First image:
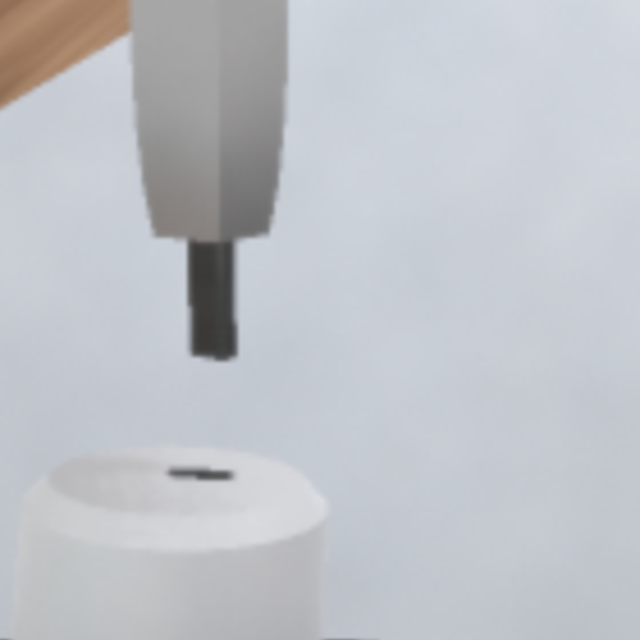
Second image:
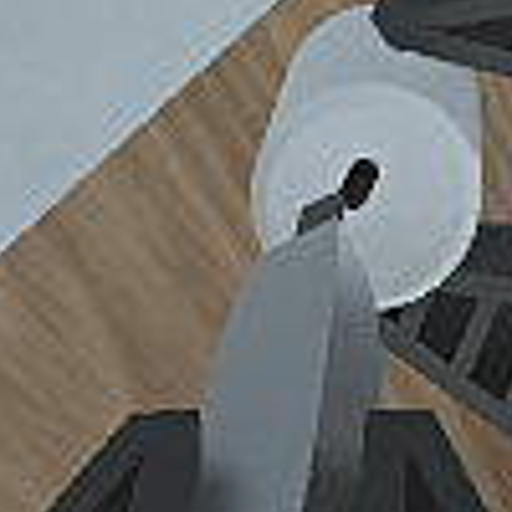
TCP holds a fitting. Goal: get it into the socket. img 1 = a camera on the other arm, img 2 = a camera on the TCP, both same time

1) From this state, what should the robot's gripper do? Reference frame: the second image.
Swing the fitting's back end 2° left and 4° closer to the camera, pivoting on its tip. Turn it 35° counterclockwise, as seen from its back end. Shift the fitting 3.1 mm right and 0.9 mm farther from the camera. Then push it straight in.
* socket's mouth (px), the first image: (201, 474)
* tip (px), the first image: (212, 355)
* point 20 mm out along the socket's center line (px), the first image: (215, 217)
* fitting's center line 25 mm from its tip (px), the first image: (209, 53)
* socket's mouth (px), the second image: (358, 184)
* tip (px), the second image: (322, 207)
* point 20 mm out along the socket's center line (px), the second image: (342, 280)
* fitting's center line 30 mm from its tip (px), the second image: (292, 413)
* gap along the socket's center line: 8.5 mm
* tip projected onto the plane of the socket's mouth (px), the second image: (330, 170)
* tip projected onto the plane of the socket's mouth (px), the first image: (207, 464)
